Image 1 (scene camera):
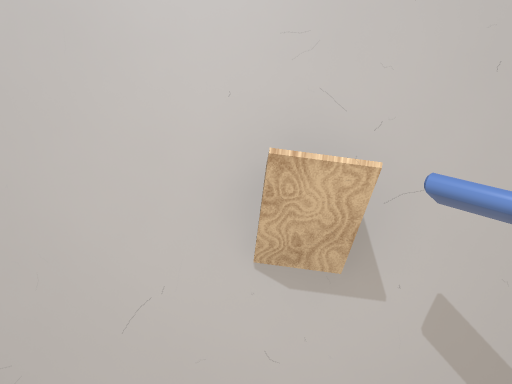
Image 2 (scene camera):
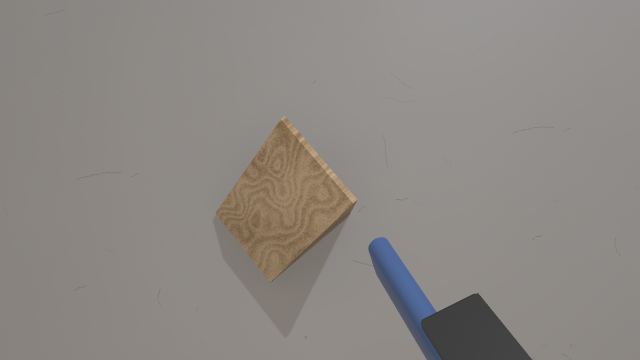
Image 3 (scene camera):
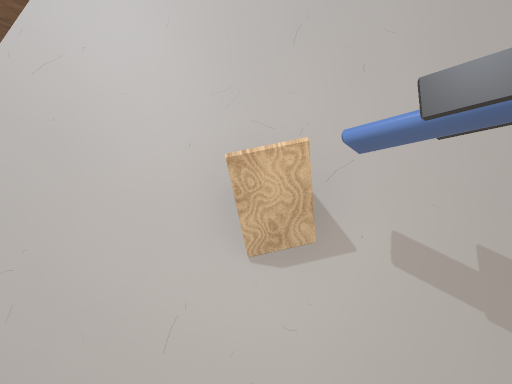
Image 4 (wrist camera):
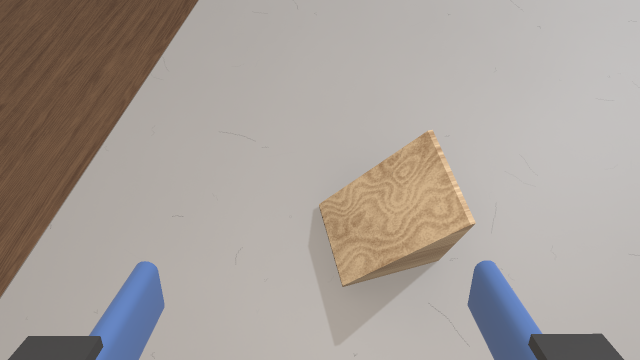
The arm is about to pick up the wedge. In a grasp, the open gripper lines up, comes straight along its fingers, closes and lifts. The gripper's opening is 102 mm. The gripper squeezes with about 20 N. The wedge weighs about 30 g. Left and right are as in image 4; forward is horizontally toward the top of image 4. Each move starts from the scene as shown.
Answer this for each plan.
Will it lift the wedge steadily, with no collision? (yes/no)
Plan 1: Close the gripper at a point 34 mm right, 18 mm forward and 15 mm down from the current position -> no
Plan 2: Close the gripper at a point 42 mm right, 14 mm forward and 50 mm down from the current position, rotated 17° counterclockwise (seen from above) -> no
